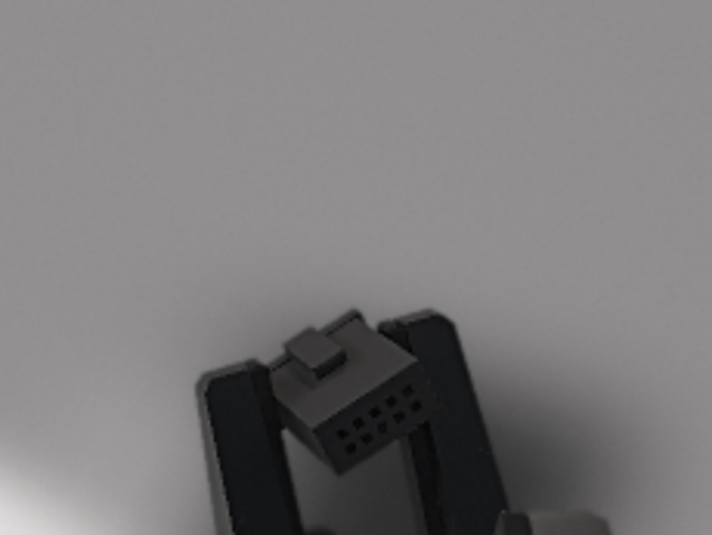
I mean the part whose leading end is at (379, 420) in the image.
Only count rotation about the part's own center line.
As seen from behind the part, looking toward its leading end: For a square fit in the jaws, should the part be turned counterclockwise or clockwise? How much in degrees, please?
counterclockwise, 17°
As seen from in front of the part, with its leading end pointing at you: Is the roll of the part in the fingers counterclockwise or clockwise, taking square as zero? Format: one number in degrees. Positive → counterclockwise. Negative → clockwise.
+17
